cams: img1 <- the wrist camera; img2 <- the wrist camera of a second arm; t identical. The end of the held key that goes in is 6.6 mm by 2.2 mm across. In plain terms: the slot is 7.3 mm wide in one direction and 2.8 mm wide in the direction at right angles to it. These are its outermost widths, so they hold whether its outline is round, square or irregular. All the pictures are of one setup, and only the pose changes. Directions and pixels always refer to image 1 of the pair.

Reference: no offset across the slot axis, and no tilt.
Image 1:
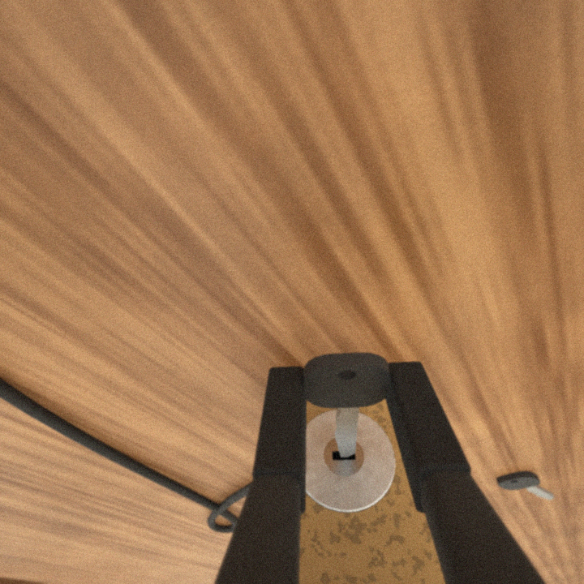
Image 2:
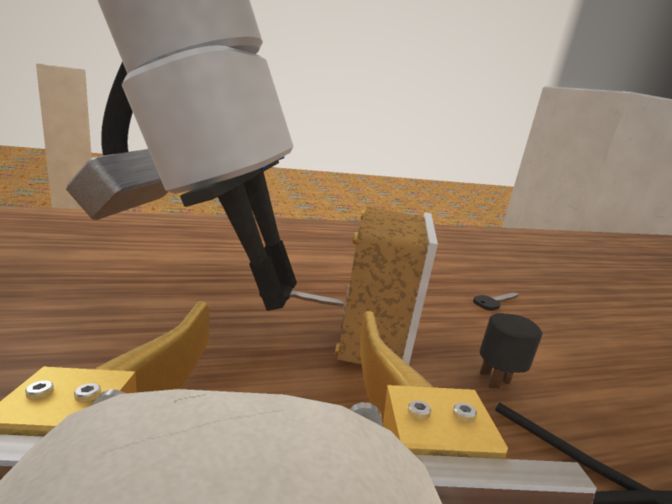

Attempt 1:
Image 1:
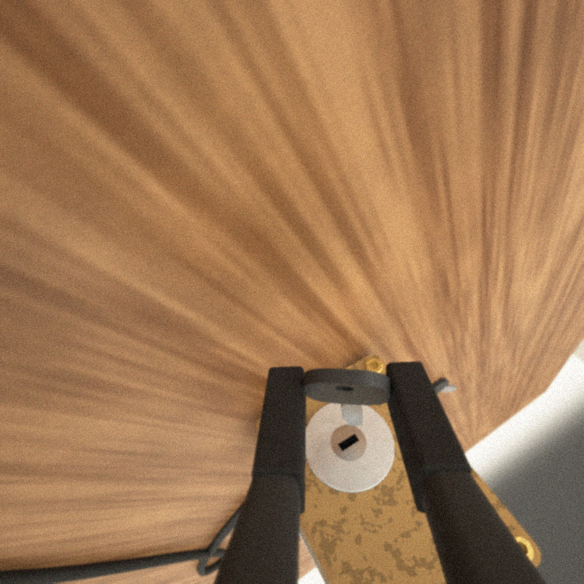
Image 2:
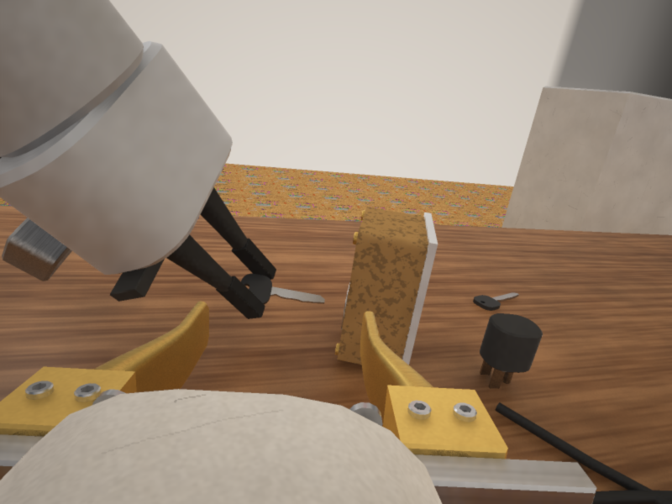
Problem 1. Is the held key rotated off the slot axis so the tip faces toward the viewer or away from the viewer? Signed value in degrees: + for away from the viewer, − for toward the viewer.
12.1

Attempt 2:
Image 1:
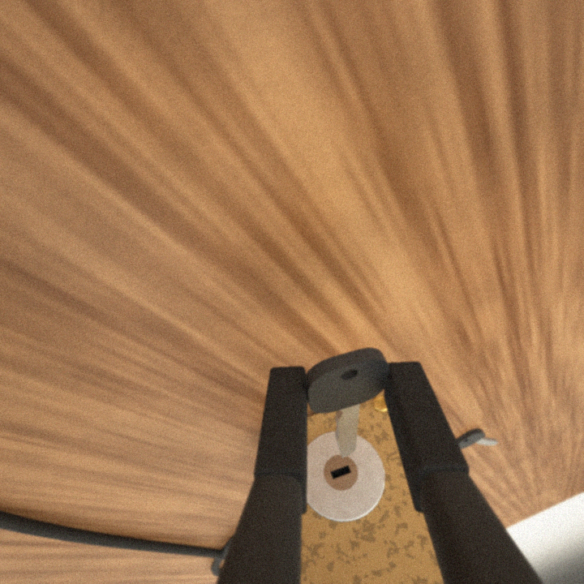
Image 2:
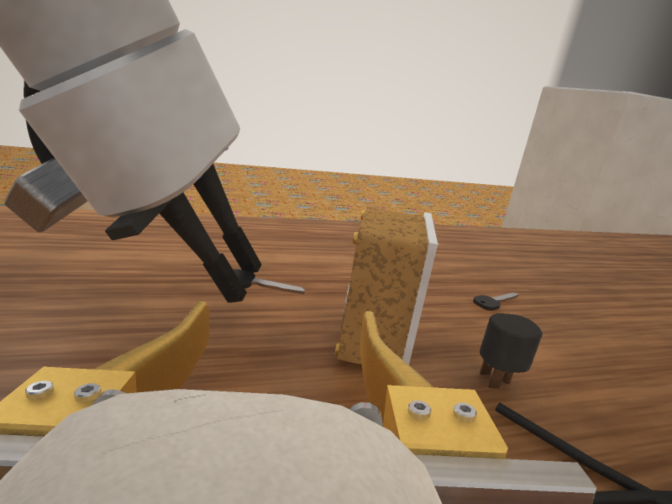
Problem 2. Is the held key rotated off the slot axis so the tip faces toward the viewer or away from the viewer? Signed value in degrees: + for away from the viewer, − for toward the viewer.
-0.5
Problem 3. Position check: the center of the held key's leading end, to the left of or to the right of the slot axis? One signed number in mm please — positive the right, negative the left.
1.2
